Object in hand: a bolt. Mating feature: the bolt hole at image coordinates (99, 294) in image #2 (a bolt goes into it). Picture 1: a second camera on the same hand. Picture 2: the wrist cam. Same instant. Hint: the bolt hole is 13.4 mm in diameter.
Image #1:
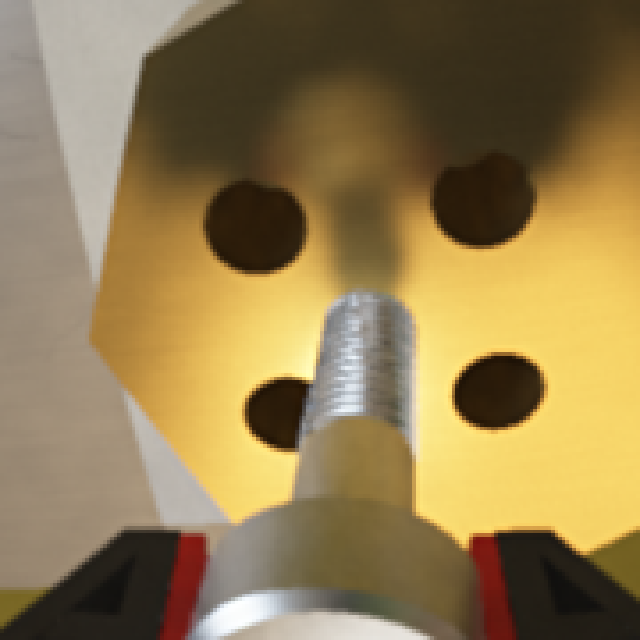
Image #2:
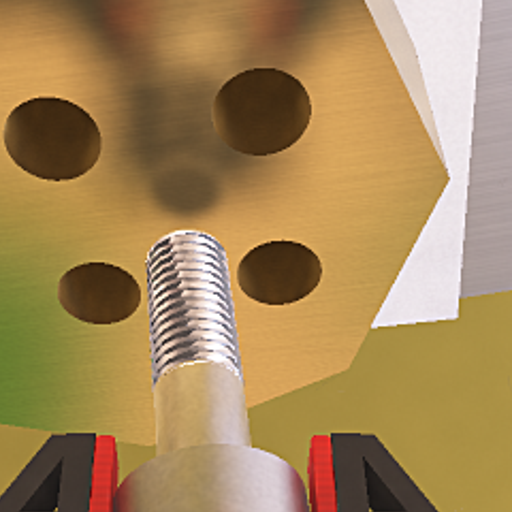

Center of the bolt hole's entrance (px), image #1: (484, 201)
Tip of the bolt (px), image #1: (369, 328)
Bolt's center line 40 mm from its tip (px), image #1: (346, 560)
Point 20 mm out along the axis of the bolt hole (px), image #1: (507, 272)
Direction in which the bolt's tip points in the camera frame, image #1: [0.08, -0.27, 0.96]
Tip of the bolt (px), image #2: (186, 259)
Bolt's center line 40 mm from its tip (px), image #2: (206, 477)
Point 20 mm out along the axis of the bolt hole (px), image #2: (92, 387)
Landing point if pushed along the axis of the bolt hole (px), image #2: (186, 225)
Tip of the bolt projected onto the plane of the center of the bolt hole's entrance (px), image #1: (369, 298)
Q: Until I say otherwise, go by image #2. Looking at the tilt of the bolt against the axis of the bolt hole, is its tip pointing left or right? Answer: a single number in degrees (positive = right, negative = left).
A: -3
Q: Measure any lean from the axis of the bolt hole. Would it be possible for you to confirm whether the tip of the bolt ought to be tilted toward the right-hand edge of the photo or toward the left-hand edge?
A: It ought to be tilted toward the right-hand edge.
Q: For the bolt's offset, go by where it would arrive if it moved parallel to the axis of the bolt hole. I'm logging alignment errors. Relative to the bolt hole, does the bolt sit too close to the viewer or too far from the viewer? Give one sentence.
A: It sits too close to the viewer.
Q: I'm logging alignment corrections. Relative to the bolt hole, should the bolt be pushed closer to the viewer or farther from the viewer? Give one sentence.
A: It should be pushed farther from the viewer.
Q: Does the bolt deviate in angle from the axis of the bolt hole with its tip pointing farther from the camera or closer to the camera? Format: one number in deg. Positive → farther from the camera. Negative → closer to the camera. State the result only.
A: 1
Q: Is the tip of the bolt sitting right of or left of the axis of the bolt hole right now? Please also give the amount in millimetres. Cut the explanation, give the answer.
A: Right, 13 mm
